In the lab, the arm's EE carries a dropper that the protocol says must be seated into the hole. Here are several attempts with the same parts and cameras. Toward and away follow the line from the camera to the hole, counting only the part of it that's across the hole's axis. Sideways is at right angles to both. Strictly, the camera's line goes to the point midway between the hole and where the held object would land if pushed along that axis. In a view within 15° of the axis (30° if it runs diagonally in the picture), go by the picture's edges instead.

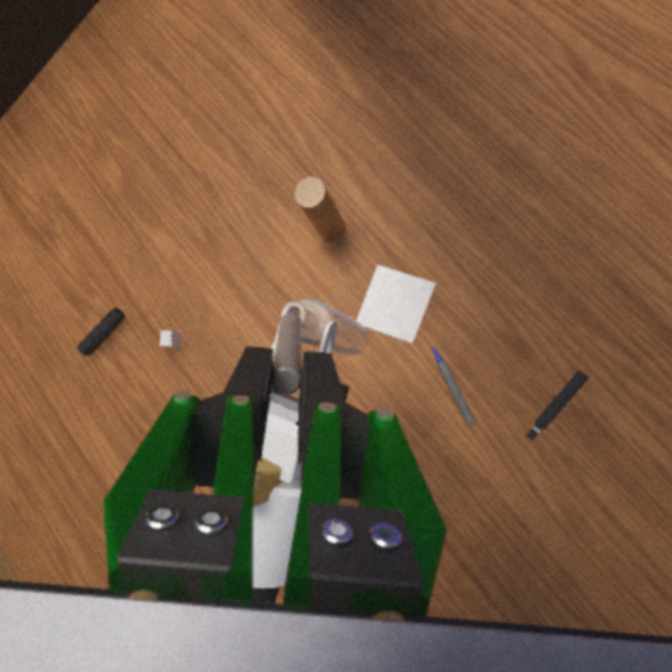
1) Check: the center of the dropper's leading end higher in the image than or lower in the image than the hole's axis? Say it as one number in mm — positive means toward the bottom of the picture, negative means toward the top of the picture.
-0.9
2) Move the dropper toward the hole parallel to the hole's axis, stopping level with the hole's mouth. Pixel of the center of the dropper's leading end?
(296, 313)
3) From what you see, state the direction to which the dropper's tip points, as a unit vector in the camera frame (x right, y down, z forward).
[0.03, -0.36, 0.93]

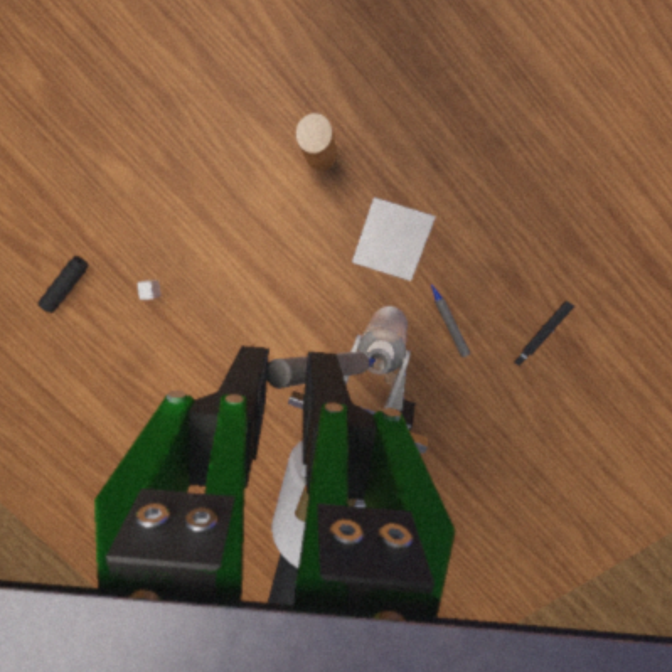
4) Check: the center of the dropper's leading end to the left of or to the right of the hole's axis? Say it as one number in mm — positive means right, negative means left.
-1.8
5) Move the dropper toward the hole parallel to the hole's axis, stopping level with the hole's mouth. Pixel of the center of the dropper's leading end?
(374, 358)
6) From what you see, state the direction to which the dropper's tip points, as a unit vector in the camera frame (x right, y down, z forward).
[0.54, -0.05, 0.84]

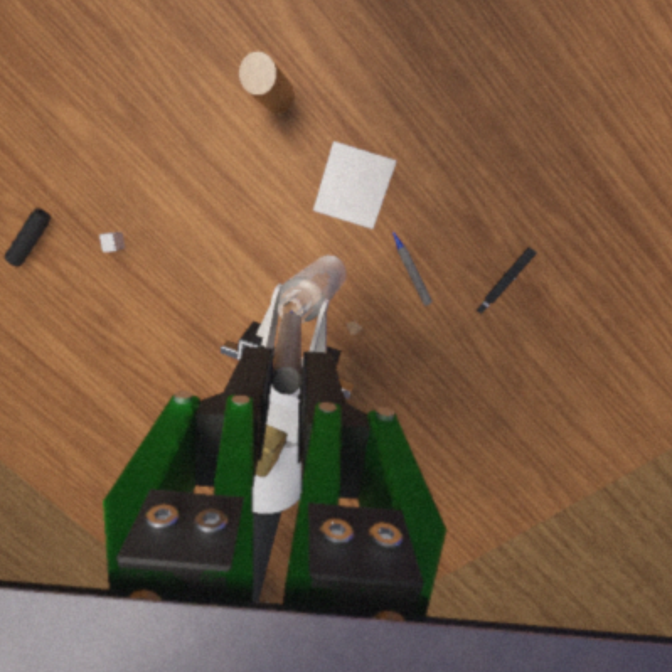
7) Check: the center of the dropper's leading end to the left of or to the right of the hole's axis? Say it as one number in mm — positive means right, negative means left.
1.6
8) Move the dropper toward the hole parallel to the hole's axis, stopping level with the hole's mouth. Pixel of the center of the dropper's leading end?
(293, 310)
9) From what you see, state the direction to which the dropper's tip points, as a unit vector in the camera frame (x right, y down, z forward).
[0.03, -0.36, 0.93]

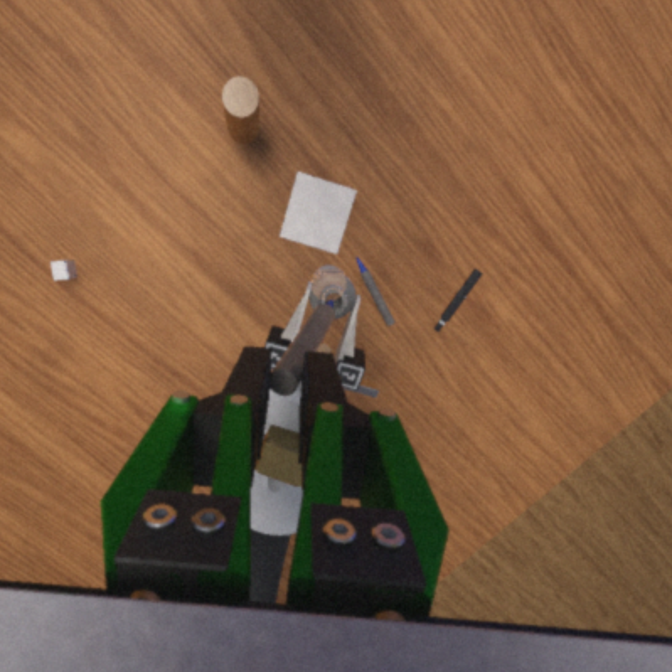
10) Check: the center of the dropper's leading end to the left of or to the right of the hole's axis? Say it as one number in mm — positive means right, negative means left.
-1.3
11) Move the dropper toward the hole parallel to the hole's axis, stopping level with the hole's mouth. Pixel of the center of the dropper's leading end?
(331, 300)
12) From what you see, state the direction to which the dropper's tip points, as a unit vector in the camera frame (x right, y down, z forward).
[0.28, -0.42, 0.86]

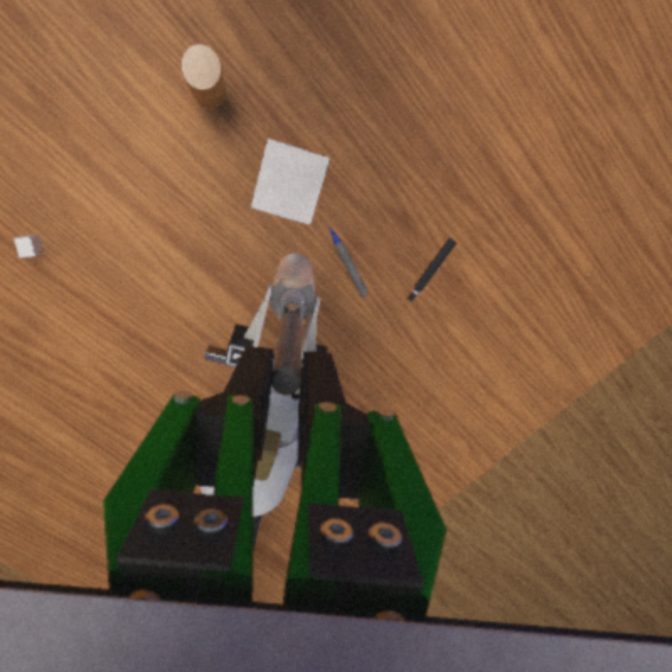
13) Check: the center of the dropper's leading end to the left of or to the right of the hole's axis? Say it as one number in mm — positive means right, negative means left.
0.0
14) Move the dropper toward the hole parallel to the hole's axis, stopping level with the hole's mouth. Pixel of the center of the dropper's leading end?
(292, 310)
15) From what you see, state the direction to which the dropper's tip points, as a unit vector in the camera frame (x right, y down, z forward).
[0.03, -0.36, 0.93]
